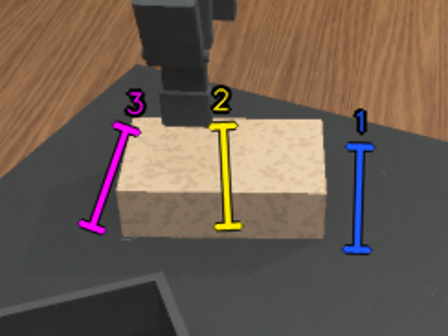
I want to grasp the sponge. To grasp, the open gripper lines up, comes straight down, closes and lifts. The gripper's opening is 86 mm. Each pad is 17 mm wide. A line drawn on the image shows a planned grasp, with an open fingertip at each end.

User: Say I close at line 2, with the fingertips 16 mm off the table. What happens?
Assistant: It's held firmly, and lifts cleanly.
